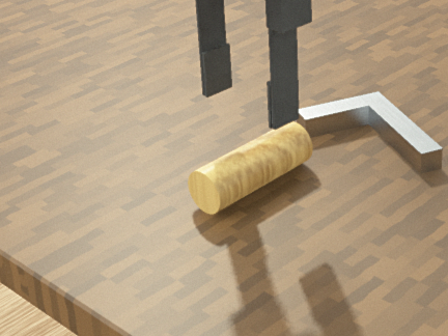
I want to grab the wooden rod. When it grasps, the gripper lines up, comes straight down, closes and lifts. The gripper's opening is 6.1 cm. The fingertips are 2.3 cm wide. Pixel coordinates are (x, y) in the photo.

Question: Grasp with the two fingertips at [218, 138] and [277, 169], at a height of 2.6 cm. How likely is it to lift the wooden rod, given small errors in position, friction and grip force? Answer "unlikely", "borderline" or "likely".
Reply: unlikely
